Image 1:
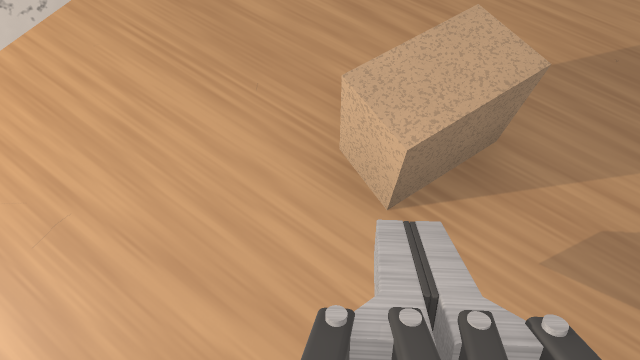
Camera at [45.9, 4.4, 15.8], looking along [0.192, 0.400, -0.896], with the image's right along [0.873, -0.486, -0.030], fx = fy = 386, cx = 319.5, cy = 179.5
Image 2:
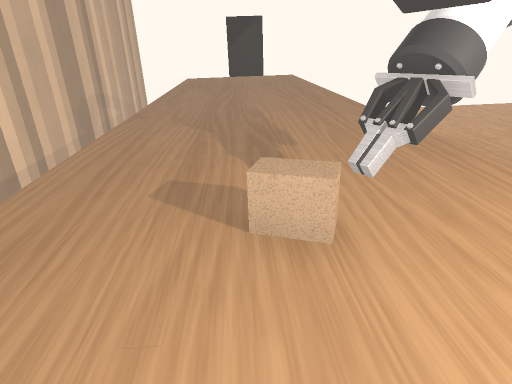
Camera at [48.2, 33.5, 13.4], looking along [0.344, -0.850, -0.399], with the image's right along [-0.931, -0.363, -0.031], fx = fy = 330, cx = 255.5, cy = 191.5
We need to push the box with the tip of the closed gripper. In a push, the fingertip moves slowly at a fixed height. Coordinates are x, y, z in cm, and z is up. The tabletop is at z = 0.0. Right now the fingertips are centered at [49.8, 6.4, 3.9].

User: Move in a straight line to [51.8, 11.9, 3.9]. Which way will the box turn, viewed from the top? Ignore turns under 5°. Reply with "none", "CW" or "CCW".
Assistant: CW
